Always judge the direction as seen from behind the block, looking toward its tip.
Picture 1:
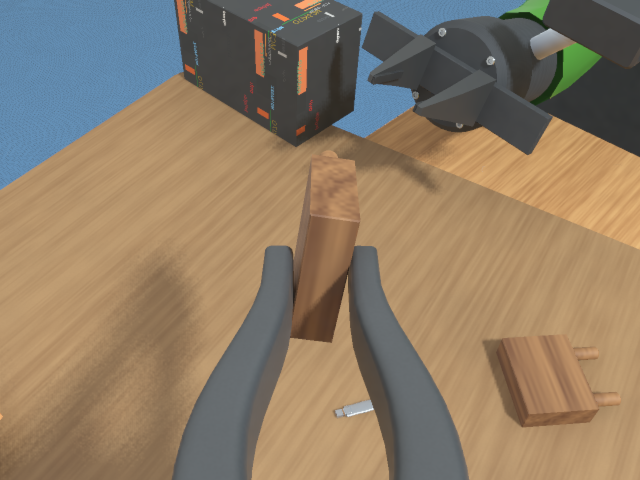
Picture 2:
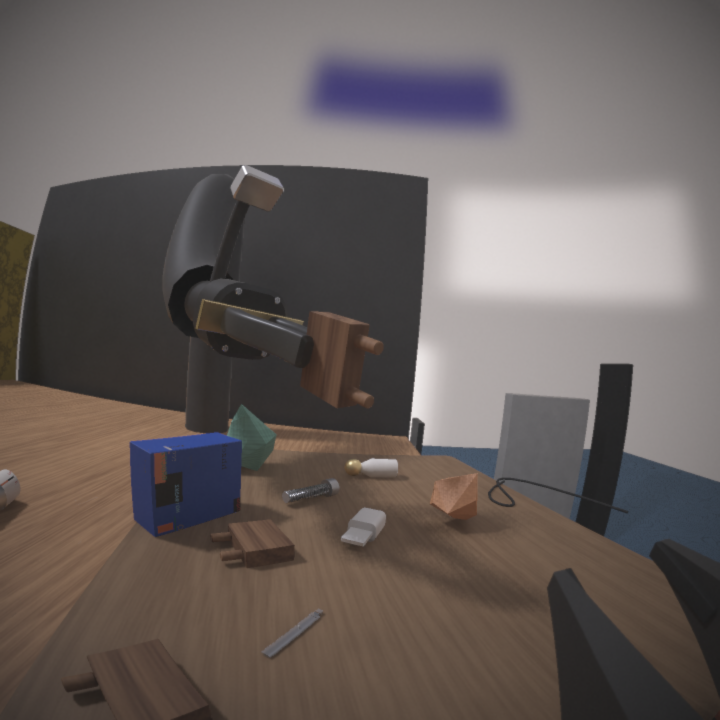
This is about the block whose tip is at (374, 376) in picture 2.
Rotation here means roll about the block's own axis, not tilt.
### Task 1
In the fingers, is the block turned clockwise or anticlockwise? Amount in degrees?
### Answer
clockwise, 9°
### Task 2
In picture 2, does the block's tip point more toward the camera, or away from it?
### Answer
toward
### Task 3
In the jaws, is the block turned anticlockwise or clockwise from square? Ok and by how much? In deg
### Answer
clockwise, 9°
